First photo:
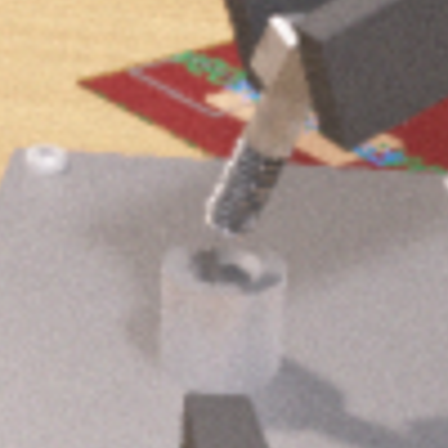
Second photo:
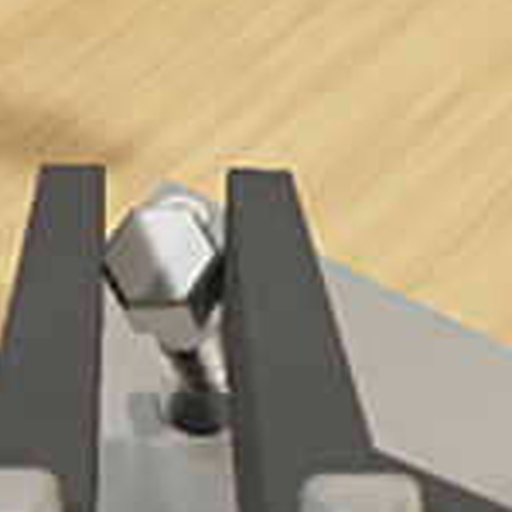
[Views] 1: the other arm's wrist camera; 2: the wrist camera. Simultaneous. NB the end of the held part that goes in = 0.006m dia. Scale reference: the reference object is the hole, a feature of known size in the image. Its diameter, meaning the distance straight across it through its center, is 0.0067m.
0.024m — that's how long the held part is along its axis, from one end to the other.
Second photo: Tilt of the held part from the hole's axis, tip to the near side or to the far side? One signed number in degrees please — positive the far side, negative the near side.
18

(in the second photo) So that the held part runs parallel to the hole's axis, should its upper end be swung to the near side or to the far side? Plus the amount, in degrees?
18° to the far side

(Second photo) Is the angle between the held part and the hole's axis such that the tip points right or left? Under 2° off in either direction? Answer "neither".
right

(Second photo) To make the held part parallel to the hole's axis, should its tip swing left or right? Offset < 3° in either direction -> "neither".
left
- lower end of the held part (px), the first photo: (227, 224)
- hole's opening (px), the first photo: (224, 266)
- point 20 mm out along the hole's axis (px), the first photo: (233, 101)
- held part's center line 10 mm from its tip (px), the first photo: (263, 149)
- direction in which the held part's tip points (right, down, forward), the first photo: [-0.35, 0.71, 0.61]
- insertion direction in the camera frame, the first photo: [0.00, 0.80, 0.60]
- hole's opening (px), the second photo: (200, 402)
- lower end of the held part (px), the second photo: (202, 366)
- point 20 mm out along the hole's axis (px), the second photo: (211, 259)
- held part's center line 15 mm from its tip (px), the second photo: (176, 300)
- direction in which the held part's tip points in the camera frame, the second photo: [0.16, 0.39, 0.91]
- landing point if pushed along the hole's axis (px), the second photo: (199, 402)
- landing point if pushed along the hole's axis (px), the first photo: (224, 267)

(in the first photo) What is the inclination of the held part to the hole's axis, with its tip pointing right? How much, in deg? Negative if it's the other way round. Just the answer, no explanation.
-21
